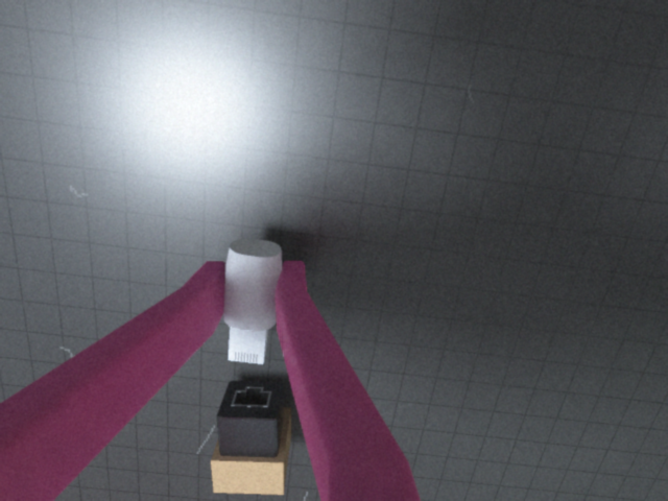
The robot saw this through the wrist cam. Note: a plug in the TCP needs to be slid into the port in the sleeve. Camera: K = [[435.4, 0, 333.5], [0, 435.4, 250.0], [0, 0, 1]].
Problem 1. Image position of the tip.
(247, 356)
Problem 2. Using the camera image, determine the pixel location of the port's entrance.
(251, 398)
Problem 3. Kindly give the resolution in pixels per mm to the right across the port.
2.8
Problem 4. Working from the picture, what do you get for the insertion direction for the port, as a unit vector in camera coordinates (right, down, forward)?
[-0.03, 0.93, 0.36]
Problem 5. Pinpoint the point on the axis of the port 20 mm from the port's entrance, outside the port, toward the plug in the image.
(249, 351)
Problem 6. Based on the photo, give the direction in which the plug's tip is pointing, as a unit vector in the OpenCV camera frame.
[-0.14, 0.90, 0.41]
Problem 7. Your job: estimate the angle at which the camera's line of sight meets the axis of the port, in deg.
50
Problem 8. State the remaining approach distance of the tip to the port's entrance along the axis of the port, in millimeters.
20.5 mm
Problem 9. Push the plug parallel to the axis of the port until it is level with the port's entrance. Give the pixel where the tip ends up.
(249, 404)
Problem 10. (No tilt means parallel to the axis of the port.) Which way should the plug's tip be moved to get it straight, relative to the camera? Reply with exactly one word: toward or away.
toward
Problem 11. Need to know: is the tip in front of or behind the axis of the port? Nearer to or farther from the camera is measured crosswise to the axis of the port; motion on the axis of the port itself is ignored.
In front
